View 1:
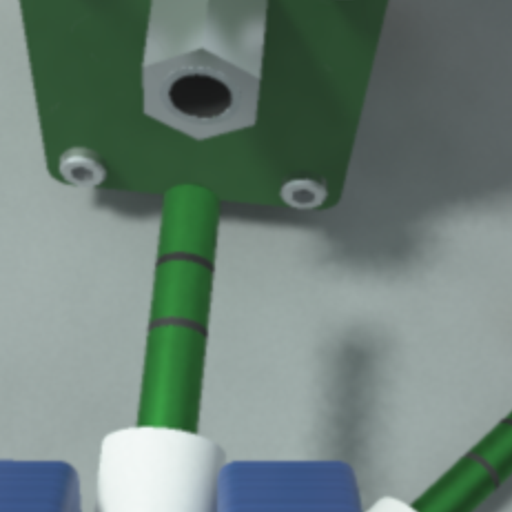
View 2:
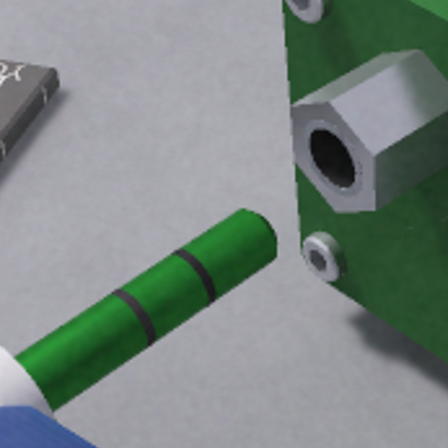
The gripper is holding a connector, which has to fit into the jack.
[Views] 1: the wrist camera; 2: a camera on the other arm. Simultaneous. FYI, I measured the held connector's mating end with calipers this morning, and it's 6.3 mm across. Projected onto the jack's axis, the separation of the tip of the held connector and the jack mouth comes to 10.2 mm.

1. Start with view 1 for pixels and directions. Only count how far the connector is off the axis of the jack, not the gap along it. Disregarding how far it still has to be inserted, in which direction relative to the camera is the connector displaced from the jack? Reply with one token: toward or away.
away
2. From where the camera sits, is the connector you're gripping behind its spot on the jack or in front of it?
Behind
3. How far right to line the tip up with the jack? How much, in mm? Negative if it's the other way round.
-0.4
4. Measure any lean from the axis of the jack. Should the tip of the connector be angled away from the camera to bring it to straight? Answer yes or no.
yes
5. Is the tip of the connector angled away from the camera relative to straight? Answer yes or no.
no
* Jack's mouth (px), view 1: [200, 96]
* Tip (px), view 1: [193, 194]
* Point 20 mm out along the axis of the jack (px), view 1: [182, 253]
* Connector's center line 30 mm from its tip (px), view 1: [164, 451]
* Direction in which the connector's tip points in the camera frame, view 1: [0.09, -0.95, 0.29]
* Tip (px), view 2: [263, 230]
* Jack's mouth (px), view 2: [332, 158]
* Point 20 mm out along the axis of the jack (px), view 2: [182, 248]
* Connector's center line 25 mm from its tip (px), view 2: [62, 365]
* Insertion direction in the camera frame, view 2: [0.65, -0.46, 0.61]
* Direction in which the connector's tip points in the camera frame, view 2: [0.65, -0.50, 0.58]
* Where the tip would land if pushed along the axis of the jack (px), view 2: [335, 185]
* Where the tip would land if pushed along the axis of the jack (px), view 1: [201, 118]
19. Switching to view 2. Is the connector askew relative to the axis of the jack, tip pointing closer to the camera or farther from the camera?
Closer
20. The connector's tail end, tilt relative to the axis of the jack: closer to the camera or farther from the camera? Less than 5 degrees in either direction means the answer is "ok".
ok
